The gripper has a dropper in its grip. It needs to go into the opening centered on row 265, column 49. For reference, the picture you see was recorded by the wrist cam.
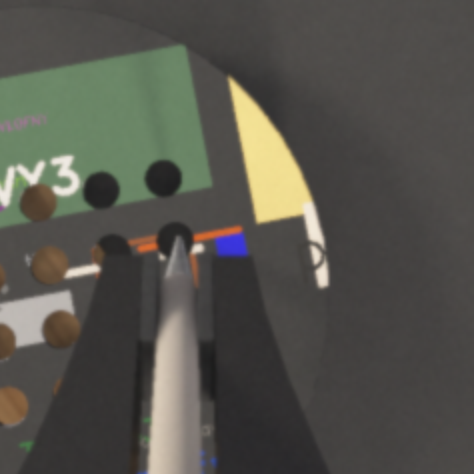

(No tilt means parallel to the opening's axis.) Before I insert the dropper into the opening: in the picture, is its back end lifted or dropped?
Dropped
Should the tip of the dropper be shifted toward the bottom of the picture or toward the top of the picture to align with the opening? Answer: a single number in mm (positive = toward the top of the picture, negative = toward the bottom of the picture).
-6
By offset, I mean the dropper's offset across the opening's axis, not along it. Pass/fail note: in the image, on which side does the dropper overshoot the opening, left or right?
Right
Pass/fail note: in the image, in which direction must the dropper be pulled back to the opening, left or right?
Left
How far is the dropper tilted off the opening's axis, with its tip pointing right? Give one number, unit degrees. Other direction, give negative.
0
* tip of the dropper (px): (179,238)
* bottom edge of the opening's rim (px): (49,285)
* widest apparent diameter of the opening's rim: 39 px
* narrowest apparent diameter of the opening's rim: 38 px
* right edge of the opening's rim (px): (68,265)
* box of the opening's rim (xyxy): [30, 246, 68, 285]
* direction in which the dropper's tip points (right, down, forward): [-0.01, -0.21, 0.98]
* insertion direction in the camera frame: [-0.01, 0.07, 1.00]
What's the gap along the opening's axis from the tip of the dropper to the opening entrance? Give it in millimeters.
Can't tell exactly when looking along the axis: about 0 to 18 mm. A side view would settle it.
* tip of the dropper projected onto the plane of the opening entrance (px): (179,236)
